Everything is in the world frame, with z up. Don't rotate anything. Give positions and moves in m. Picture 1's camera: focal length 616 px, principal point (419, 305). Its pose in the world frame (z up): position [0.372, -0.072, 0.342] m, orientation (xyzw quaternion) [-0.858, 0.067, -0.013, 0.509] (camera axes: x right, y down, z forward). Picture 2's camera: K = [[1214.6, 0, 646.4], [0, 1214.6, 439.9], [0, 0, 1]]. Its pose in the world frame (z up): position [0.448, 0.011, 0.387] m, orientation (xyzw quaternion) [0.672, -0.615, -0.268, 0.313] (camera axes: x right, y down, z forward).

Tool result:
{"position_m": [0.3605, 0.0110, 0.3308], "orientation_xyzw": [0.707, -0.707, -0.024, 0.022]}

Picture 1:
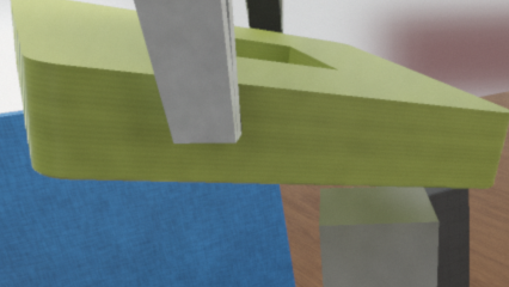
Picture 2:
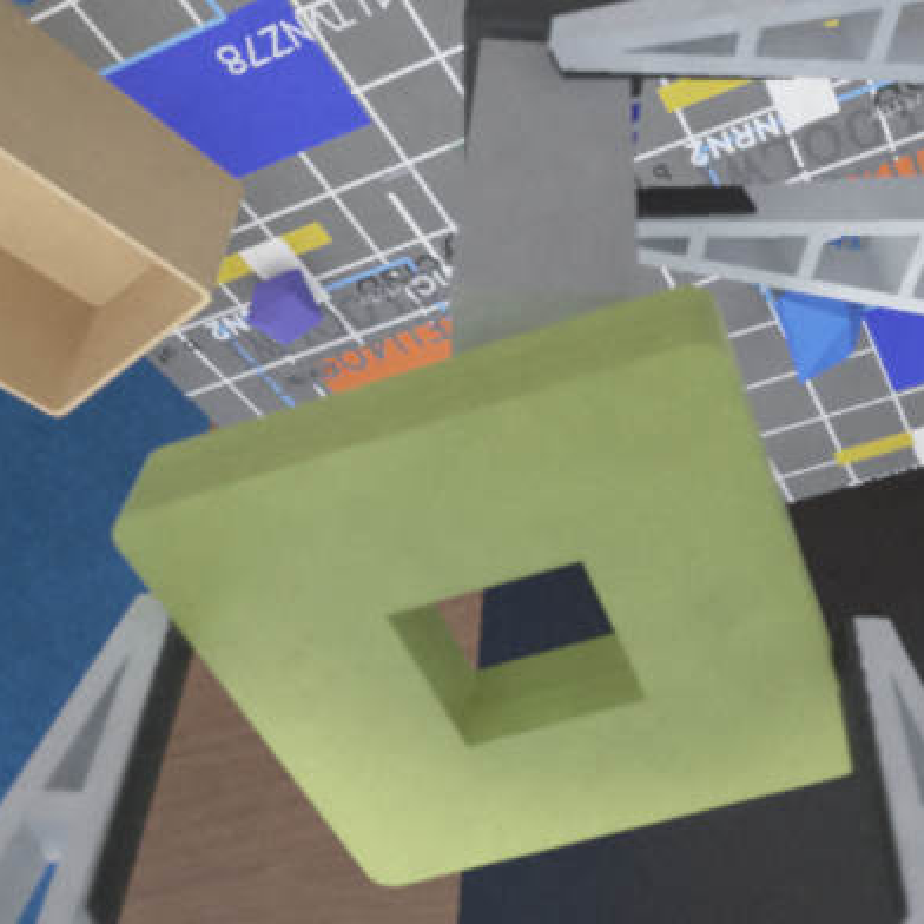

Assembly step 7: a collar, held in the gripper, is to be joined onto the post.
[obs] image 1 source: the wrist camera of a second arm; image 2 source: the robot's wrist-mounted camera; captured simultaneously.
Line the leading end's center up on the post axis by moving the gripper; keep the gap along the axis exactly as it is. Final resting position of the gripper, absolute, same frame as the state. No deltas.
[0.3770, 0.0105, 0.3298]
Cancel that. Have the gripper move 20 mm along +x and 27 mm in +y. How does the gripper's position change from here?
[0.0200, 0.0270, 0.0000]
